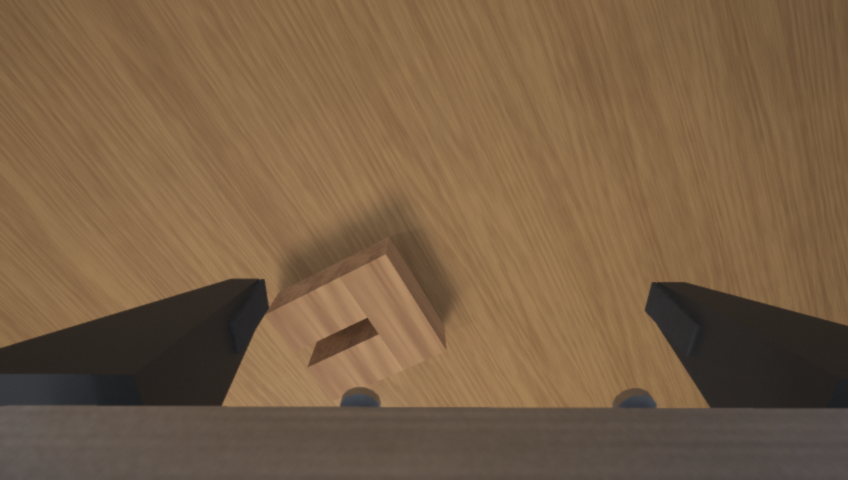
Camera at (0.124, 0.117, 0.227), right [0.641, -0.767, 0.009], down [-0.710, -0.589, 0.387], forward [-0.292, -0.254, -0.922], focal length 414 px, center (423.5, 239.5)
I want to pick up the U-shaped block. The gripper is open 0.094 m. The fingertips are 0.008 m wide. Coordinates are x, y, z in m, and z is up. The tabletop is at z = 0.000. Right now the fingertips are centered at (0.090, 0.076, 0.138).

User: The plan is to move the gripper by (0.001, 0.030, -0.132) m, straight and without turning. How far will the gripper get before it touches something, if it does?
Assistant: All the way

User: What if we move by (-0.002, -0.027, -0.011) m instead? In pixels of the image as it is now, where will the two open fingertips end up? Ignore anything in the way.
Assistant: (356, 331) and (680, 333)

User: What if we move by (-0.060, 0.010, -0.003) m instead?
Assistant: (130, 408) and (454, 409)

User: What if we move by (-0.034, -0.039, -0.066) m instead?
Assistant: (353, 319) and (566, 320)
